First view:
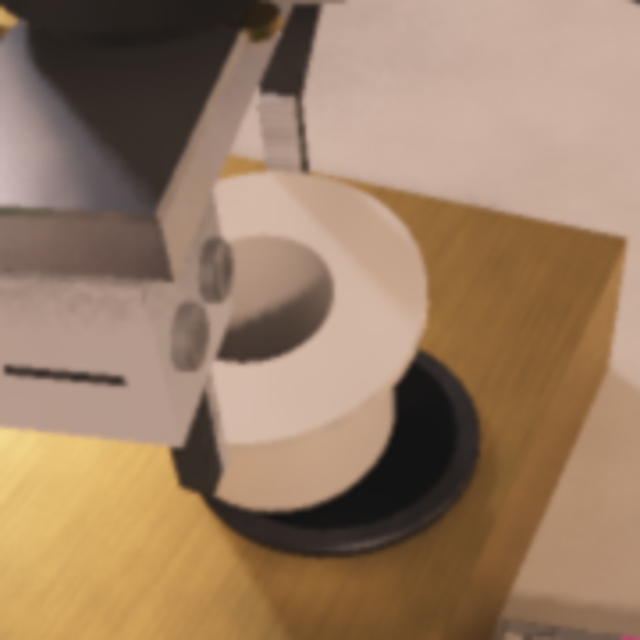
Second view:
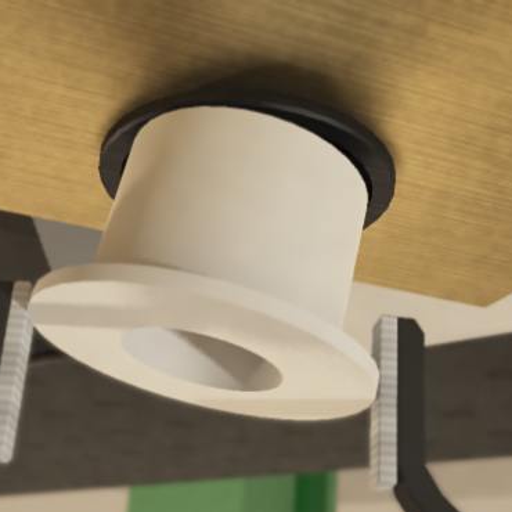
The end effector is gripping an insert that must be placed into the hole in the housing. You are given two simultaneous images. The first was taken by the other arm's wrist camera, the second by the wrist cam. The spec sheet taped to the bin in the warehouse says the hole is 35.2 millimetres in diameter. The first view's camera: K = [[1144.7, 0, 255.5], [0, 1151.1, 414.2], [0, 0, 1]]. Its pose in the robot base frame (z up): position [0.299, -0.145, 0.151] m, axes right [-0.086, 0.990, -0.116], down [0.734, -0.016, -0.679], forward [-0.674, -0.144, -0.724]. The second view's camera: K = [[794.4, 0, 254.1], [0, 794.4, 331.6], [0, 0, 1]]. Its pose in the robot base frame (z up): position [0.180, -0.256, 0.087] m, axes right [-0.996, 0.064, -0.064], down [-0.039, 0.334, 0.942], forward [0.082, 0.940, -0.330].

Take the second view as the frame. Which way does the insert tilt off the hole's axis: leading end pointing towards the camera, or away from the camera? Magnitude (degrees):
1 degree away

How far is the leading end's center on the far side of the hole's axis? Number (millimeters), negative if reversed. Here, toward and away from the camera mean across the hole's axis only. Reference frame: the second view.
-7.0

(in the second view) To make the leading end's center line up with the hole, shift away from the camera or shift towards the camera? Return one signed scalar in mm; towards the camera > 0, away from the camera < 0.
-7.0

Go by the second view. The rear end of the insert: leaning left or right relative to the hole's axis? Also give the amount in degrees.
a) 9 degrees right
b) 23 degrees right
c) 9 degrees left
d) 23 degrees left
c

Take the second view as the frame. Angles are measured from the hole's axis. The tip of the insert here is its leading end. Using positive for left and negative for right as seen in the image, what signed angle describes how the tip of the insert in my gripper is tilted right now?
-9°
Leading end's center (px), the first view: (281, 412)
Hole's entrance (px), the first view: (331, 429)
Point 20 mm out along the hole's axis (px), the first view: (321, 324)
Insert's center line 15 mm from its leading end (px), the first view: (265, 347)
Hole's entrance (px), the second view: (246, 191)
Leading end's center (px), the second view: (248, 183)
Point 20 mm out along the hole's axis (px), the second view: (236, 325)
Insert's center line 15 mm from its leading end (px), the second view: (221, 285)
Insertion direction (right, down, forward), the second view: [0.06, -0.94, 0.33]
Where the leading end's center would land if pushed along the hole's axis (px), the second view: (250, 165)
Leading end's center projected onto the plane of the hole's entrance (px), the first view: (283, 425)

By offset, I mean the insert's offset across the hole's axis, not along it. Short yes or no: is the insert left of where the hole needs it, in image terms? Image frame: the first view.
Yes

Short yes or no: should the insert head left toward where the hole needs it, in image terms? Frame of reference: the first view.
No
